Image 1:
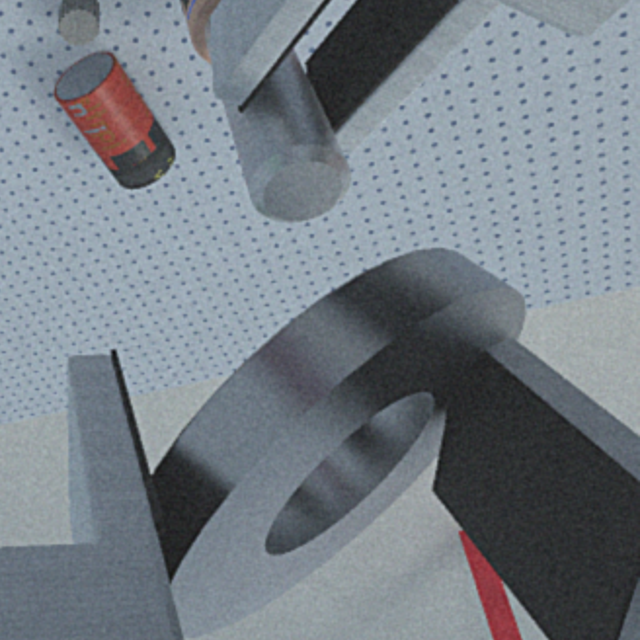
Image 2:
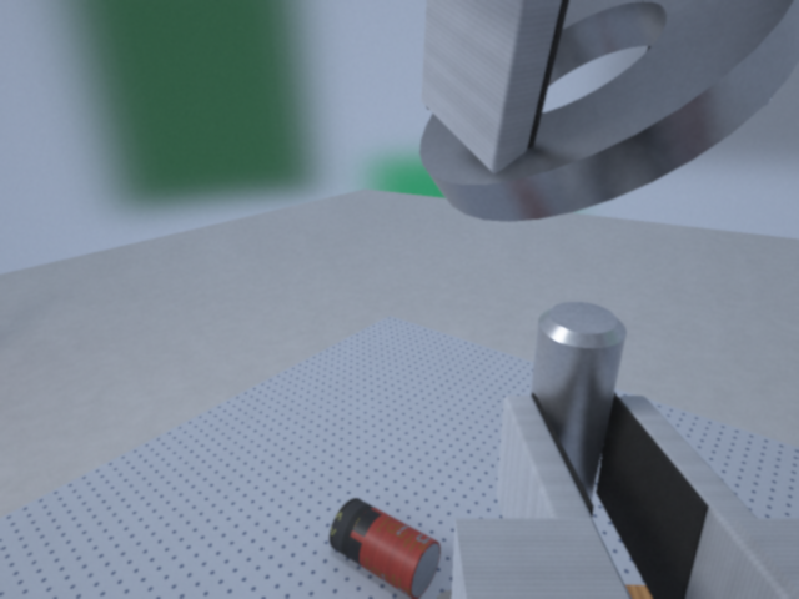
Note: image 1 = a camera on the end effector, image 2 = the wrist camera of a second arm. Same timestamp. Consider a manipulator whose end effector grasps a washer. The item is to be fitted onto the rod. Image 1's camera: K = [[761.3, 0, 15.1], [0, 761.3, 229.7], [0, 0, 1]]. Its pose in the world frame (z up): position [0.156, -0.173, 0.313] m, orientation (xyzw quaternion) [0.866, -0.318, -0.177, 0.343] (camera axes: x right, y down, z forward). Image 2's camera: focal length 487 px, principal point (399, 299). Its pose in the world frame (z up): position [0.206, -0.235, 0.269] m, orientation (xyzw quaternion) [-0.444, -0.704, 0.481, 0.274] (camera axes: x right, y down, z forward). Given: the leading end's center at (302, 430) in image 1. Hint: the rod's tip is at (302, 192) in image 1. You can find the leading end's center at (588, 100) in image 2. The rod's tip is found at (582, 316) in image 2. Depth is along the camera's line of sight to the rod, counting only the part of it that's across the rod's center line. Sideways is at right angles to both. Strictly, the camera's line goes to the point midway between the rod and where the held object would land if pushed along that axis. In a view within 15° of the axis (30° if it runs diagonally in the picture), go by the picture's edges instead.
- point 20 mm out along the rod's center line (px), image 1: (343, 303)
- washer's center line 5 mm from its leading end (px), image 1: (338, 465)
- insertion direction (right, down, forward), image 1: [0.06, -0.65, 0.76]
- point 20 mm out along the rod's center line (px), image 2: (602, 186)
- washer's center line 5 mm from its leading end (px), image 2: (575, 69)
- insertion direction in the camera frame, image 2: [0.04, 0.88, 0.47]
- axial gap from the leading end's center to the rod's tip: 29.7 mm
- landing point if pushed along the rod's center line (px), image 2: (563, 285)
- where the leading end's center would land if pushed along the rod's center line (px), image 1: (253, 248)
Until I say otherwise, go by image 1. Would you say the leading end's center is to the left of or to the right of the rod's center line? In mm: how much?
left, 8.1 mm
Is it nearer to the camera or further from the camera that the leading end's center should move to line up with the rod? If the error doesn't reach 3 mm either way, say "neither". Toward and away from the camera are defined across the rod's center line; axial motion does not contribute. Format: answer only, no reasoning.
nearer
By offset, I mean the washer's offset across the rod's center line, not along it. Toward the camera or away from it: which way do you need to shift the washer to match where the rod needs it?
Toward
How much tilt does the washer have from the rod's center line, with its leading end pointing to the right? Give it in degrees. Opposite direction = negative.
-31
